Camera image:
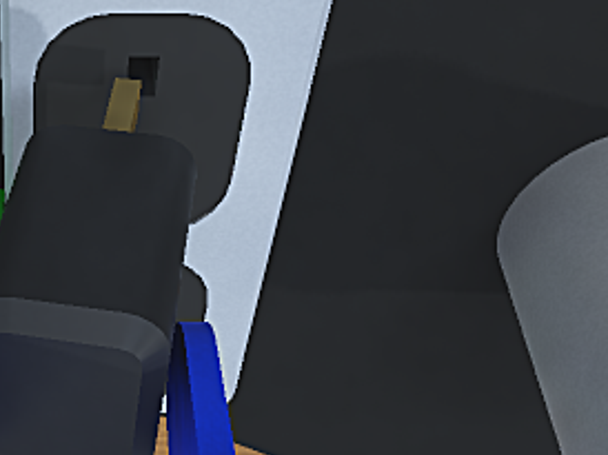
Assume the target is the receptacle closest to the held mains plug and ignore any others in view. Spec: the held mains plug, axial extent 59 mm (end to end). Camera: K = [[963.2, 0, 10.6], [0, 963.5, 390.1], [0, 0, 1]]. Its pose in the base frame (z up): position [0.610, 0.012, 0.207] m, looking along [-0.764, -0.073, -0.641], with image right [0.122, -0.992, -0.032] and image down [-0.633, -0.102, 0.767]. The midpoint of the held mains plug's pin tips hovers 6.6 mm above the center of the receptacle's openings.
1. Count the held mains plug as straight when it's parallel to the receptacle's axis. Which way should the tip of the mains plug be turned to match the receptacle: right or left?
Left
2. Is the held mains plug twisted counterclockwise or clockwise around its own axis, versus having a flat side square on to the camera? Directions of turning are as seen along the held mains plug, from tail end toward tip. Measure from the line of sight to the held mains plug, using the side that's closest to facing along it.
counterclockwise
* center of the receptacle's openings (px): (136, 133)
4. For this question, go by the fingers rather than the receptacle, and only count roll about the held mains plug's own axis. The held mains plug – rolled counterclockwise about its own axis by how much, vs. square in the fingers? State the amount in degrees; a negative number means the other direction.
0
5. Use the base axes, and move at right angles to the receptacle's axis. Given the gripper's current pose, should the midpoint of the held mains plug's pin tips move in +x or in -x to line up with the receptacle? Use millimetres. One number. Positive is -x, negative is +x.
0.5
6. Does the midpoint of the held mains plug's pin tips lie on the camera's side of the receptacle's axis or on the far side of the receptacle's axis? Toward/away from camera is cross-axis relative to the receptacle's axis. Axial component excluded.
camera's side
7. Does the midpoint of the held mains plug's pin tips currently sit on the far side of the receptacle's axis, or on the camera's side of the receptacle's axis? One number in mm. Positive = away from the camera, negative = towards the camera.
-1.3
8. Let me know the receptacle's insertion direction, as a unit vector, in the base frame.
[0.00, 0.00, -1.00]
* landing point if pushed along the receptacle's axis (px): (120, 129)
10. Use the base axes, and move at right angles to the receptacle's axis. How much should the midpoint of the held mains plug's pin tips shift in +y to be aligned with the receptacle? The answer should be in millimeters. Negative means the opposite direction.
-2.9
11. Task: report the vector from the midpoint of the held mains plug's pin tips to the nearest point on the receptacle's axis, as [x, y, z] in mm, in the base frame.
[-0.5, -2.9, 0.0]
